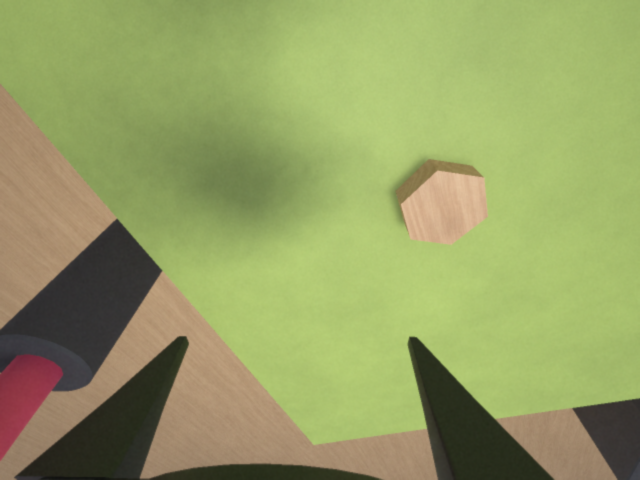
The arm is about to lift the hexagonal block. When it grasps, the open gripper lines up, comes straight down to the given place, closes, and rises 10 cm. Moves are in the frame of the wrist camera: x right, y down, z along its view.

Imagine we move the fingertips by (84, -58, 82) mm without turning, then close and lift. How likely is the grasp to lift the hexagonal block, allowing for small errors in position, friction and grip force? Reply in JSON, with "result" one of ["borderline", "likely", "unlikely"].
{"result": "likely"}
